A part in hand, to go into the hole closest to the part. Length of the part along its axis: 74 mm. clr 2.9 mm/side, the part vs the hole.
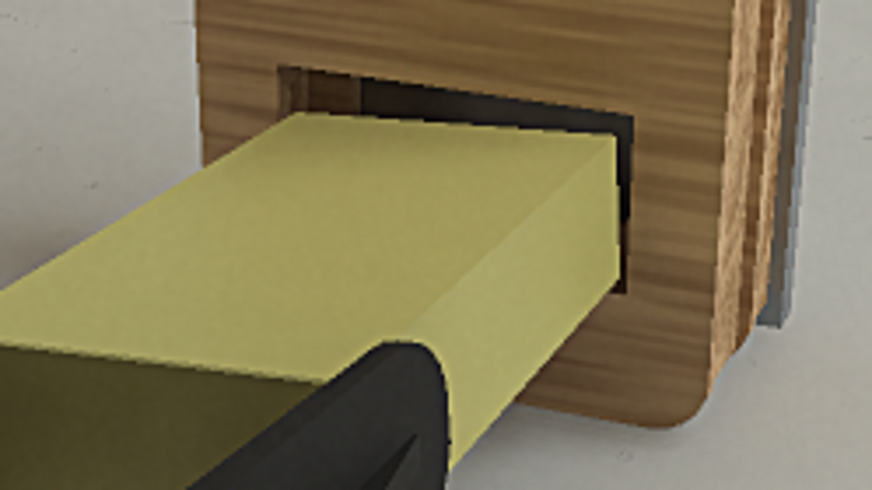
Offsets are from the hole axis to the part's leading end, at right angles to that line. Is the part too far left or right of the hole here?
right
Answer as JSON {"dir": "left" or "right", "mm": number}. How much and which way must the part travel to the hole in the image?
{"dir": "left", "mm": 3.1}
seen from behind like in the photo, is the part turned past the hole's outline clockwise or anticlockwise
anticlockwise
